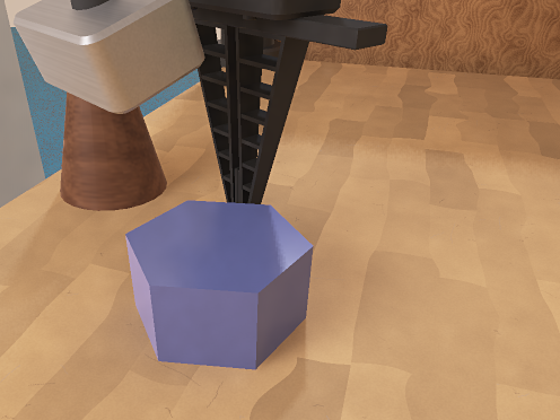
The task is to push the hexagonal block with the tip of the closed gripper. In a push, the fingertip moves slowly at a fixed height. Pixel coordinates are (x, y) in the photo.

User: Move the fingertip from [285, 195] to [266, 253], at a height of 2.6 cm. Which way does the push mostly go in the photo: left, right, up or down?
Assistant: down

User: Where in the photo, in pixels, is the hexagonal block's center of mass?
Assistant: [218, 277]

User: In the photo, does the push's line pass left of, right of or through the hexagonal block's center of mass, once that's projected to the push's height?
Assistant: Right of it

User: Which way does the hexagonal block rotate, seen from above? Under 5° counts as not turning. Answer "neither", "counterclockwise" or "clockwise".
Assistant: clockwise
